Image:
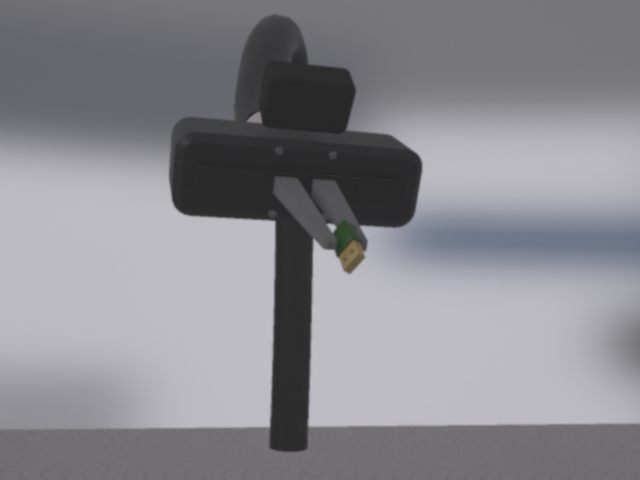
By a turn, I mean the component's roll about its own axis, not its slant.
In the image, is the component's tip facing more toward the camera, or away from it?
toward
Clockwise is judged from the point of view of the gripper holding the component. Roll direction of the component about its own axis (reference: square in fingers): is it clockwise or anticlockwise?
anticlockwise
